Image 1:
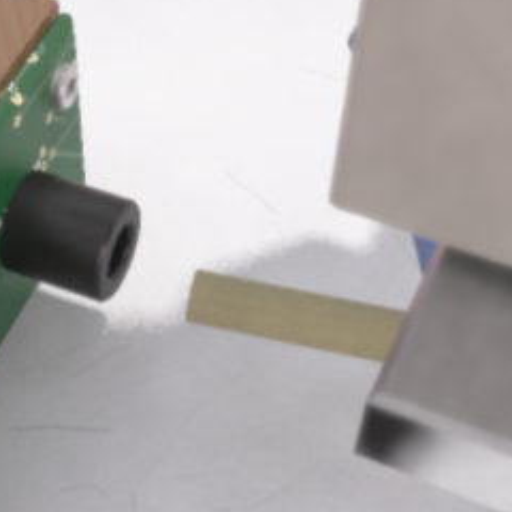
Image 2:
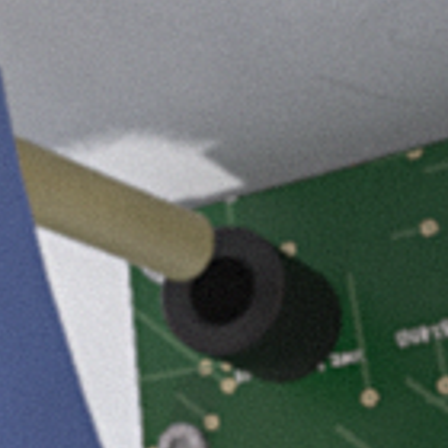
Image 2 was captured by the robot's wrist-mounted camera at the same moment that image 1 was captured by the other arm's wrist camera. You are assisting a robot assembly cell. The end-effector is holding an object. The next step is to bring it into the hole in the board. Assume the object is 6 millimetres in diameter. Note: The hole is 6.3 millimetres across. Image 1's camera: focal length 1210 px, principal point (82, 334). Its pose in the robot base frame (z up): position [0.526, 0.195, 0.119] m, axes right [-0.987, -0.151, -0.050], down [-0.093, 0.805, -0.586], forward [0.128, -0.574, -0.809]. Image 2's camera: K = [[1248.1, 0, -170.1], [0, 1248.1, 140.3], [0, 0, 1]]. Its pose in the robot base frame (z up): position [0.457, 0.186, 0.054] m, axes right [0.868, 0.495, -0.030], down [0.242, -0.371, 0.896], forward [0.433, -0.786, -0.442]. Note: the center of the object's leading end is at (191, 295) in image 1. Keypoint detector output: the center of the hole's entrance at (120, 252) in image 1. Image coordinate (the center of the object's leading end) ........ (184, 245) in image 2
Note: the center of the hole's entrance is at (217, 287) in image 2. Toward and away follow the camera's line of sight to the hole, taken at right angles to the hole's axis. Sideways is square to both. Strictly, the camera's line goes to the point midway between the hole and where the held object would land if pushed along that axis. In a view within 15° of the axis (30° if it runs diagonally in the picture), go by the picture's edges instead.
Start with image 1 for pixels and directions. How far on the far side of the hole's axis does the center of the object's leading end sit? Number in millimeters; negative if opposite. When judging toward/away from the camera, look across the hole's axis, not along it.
-0.6

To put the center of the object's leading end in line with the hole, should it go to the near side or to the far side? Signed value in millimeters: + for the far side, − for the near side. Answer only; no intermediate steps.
0.6

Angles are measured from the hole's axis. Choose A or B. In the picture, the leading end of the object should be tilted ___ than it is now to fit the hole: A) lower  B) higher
B

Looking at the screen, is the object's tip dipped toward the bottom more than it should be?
Yes

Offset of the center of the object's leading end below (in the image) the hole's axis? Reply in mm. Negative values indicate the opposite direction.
2.0

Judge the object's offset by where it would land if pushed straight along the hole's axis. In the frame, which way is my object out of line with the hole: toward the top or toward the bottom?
bottom

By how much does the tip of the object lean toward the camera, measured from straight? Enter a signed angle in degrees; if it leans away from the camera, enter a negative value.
7°

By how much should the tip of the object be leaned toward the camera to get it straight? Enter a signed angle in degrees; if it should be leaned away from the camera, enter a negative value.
-7°
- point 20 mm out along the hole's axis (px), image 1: (291, 308)
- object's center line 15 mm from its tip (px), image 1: (328, 323)
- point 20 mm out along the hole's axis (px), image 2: (95, 222)
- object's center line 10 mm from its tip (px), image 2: (103, 212)
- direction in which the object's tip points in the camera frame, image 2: [0.80, 0.31, 0.51]
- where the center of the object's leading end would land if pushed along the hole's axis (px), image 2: (237, 275)
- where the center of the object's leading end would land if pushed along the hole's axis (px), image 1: (113, 269)

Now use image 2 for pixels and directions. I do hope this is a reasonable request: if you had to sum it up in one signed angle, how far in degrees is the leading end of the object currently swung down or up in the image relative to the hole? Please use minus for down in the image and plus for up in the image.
+5°

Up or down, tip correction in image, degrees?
Down 5°
